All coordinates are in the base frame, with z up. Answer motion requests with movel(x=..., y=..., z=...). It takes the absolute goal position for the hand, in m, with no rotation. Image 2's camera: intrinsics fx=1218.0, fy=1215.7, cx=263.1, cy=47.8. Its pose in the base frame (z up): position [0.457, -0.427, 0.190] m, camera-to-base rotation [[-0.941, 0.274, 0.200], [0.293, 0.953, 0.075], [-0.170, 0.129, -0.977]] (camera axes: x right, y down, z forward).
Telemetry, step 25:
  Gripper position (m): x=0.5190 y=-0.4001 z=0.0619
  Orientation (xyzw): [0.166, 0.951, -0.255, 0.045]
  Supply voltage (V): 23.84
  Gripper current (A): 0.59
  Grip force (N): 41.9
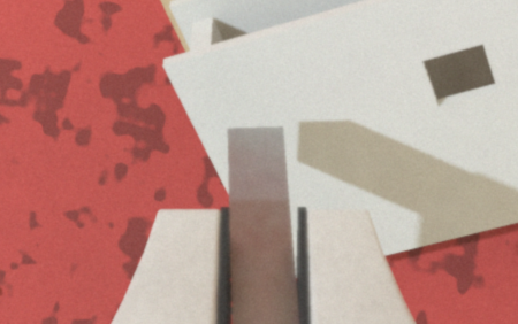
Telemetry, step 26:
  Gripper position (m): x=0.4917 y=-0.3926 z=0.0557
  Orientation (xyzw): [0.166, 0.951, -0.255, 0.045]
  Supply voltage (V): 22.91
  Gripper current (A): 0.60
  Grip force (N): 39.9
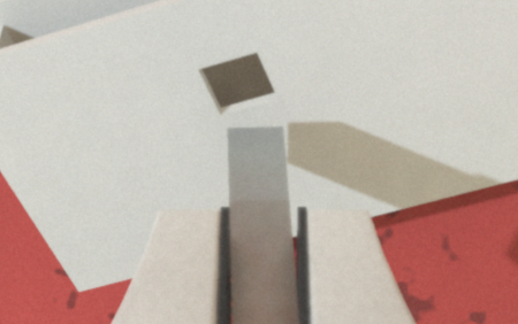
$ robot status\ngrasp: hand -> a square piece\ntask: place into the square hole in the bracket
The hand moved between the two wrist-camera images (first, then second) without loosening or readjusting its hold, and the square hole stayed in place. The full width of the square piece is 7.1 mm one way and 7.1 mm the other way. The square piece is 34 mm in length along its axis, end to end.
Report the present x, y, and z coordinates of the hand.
x=0.4917 y=-0.3926 z=0.0557

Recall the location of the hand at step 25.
x=0.5190 y=-0.4001 z=0.0619
